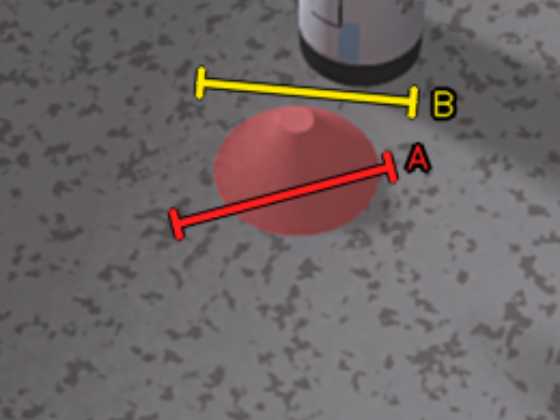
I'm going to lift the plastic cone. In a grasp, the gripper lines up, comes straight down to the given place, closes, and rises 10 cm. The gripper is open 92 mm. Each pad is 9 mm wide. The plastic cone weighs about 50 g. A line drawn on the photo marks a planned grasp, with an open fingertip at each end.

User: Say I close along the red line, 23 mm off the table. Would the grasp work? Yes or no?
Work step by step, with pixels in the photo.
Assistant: Open fingertips: [176, 224] and [390, 167]
Way in: clear.
Between the pads: nothing. They close 8 mm to the side of it.
Answer: No
